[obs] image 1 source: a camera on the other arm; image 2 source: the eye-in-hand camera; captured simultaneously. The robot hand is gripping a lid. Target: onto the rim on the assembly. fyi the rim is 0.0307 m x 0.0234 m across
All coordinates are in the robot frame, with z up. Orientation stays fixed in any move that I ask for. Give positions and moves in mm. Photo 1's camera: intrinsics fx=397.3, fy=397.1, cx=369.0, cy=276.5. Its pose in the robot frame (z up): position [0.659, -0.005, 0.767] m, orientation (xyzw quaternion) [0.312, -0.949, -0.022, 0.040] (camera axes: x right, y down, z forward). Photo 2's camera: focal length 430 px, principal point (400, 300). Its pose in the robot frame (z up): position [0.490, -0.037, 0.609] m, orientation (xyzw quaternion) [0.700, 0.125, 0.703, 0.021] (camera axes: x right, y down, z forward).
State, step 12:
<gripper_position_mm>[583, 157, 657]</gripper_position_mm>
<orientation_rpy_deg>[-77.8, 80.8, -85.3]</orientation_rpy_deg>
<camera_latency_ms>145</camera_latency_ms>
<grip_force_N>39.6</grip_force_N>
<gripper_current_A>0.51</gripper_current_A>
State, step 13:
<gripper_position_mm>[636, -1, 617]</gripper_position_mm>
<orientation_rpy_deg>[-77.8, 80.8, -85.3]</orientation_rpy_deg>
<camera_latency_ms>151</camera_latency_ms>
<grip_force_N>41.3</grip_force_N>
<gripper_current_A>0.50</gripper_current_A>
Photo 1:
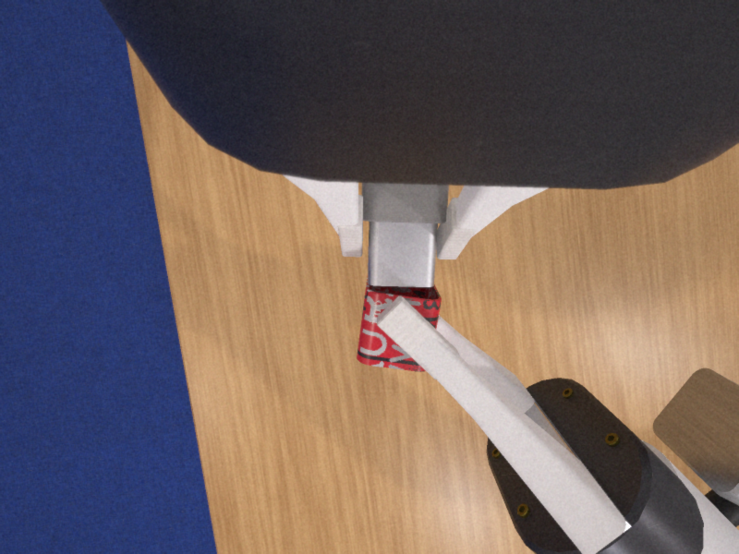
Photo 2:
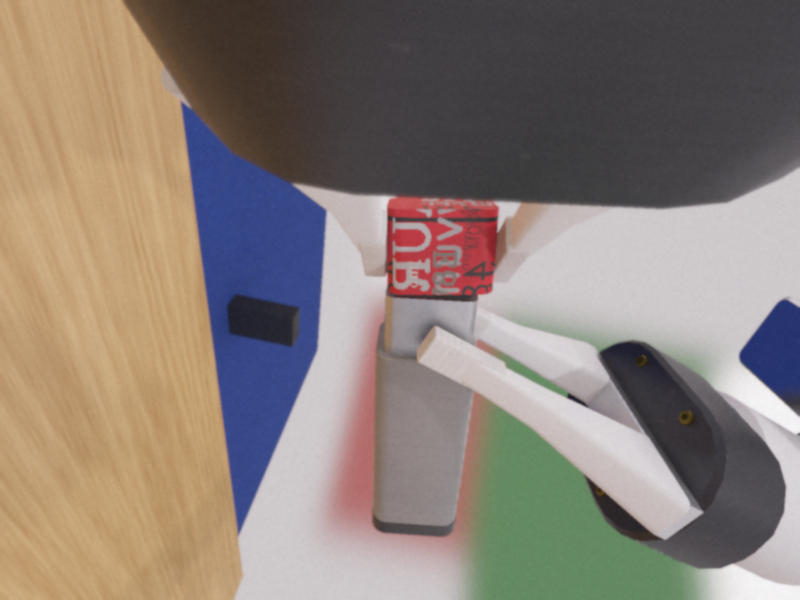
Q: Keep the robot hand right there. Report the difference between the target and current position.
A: [0, 0, 0]

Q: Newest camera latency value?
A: 151 ms

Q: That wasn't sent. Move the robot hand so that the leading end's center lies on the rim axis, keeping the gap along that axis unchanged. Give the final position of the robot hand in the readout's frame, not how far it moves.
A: [637, -1, 615]
